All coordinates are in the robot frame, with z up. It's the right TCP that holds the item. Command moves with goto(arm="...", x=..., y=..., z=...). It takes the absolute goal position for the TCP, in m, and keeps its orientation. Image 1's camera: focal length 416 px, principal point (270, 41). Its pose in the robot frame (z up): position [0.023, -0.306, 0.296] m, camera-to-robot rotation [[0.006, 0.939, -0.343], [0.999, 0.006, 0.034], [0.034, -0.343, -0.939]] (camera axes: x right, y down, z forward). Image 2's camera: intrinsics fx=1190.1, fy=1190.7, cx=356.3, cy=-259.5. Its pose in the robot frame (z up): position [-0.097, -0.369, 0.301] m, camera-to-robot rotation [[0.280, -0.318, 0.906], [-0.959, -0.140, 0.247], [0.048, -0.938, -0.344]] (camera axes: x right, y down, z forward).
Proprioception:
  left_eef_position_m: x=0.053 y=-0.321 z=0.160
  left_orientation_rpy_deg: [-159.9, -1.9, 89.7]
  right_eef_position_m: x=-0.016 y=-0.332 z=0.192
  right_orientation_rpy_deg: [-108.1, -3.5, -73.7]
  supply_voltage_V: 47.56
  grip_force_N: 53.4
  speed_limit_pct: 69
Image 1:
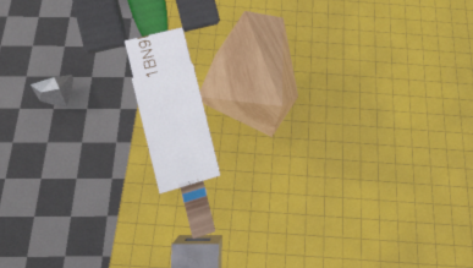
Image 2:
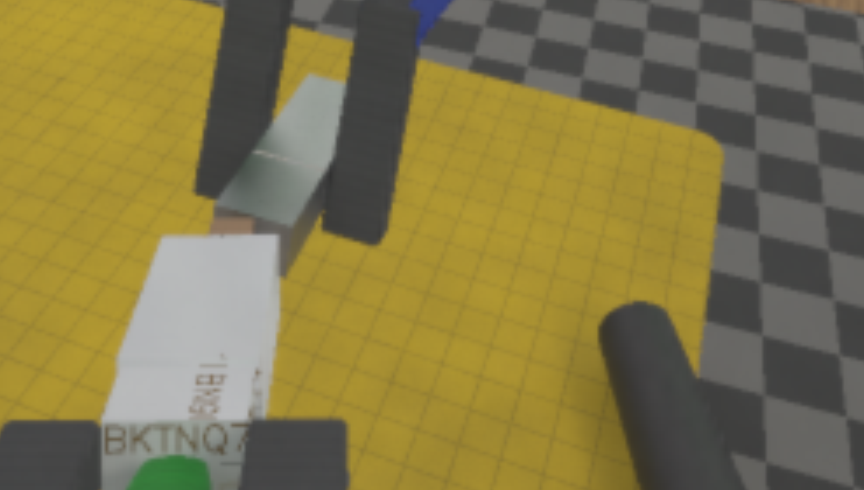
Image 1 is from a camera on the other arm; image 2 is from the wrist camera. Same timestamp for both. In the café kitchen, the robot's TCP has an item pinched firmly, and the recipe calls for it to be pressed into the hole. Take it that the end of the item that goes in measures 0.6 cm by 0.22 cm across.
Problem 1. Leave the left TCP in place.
goto(arm="left", x=0.053, y=-0.321, z=0.160)
